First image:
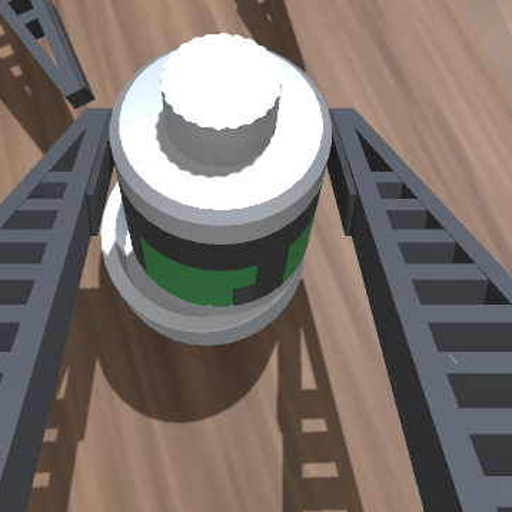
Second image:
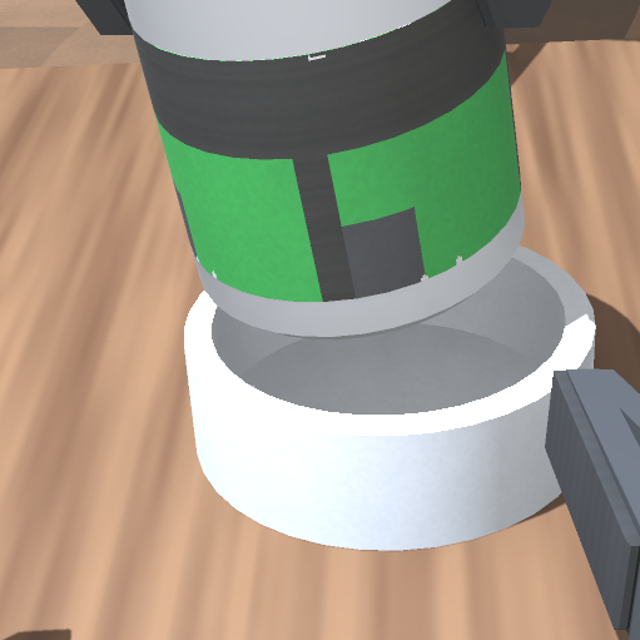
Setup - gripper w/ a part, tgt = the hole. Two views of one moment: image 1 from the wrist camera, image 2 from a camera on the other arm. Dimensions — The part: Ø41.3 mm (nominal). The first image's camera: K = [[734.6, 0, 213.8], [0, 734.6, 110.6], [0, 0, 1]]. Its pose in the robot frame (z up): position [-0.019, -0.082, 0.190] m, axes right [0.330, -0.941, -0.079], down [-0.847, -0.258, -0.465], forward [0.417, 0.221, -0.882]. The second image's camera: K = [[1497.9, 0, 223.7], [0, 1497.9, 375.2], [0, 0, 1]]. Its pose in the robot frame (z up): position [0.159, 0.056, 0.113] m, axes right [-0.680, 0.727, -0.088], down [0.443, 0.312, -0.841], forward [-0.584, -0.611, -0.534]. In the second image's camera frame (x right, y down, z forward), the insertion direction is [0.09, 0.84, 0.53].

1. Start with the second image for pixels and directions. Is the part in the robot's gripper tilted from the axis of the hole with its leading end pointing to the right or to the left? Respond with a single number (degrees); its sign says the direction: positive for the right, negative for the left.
6.8
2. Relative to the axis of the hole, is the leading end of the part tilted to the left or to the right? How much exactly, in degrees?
Right, 6.8°
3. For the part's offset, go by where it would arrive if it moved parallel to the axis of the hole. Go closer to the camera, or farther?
Closer.
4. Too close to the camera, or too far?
Too far.
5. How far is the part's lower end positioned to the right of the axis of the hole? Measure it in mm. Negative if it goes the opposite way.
-2.8
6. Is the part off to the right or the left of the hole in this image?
The left
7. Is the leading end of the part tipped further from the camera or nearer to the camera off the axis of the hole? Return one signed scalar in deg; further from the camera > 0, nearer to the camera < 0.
5.6
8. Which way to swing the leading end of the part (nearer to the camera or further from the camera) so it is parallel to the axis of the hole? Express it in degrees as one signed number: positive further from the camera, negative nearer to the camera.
-5.6
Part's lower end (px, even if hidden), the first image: (219, 232)
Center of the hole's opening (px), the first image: (203, 225)
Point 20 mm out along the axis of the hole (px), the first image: (194, 196)
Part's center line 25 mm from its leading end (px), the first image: (219, 179)
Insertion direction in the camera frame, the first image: [0.08, 0.46, 0.88]
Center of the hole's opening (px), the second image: (385, 316)
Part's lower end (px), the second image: (360, 249)
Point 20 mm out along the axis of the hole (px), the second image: (380, 171)
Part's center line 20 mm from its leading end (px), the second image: (334, 110)
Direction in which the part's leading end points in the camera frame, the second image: [0.21, 0.77, 0.60]
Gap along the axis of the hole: 6.8 mm
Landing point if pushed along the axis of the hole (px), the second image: (362, 296)
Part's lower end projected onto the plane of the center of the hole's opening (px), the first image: (221, 241)
